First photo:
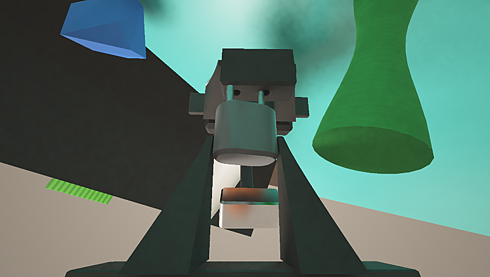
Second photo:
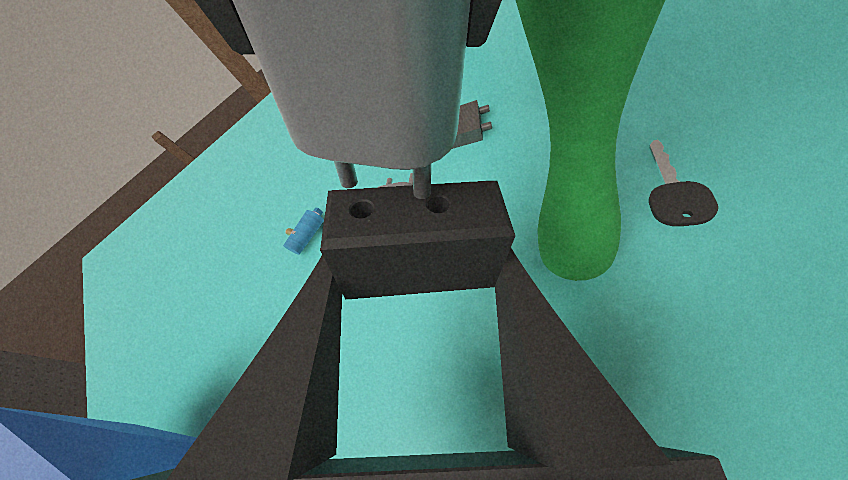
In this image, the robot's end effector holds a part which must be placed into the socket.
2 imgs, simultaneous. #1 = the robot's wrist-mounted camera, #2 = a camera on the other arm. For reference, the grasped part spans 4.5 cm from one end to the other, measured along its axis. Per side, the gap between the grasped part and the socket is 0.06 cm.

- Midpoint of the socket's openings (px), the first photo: (251, 93)

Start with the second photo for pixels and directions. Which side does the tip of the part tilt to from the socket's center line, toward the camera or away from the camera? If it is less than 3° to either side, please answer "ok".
ok
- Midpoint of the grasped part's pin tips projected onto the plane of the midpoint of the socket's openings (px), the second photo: (386, 192)

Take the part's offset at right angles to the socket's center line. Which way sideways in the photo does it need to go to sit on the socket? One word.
right
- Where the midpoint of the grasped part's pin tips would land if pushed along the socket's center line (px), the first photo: (245, 87)
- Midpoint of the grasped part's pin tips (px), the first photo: (245, 89)
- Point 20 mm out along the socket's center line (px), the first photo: (251, 120)
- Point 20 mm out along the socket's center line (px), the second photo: (393, 135)
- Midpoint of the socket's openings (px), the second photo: (400, 206)
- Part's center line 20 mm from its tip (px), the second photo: (374, 115)

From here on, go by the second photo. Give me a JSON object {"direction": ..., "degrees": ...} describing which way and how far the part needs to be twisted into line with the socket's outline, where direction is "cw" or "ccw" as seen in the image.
{"direction": "ccw", "degrees": 16.3}

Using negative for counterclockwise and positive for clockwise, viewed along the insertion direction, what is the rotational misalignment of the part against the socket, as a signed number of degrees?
+16.3°
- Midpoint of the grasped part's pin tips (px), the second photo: (385, 188)
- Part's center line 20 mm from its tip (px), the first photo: (245, 118)
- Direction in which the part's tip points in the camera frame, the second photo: [-0.01, 0.57, 0.82]

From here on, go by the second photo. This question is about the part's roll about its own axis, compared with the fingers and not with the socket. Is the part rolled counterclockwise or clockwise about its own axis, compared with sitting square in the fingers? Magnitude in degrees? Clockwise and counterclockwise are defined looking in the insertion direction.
16.3° clockwise

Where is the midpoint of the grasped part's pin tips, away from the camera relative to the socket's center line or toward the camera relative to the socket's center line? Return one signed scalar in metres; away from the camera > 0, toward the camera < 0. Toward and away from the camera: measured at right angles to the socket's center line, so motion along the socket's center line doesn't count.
0.005

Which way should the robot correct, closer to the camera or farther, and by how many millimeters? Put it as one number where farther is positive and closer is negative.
-5 mm
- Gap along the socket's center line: 0.001 m

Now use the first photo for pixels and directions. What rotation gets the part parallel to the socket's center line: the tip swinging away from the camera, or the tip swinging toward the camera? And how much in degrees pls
0.0°
